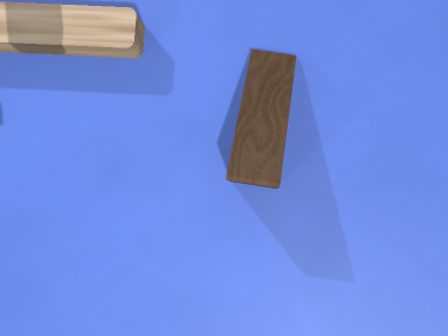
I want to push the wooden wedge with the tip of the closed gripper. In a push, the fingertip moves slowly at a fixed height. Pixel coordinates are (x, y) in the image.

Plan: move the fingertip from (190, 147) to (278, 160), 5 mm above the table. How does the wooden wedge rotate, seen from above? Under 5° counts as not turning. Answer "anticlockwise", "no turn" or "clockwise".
anticlockwise
